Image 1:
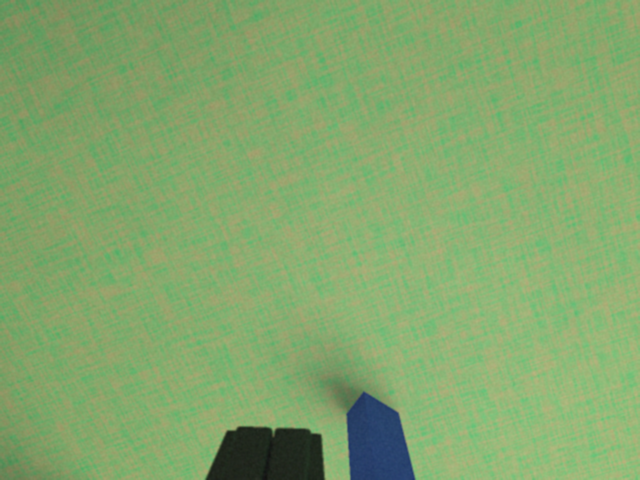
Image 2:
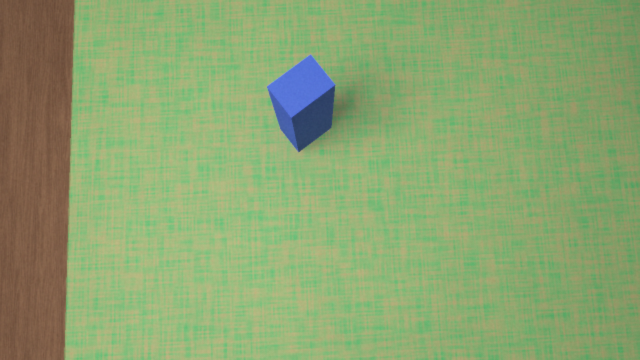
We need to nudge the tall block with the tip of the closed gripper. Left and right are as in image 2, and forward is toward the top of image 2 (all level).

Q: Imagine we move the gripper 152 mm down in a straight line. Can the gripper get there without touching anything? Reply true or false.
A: true
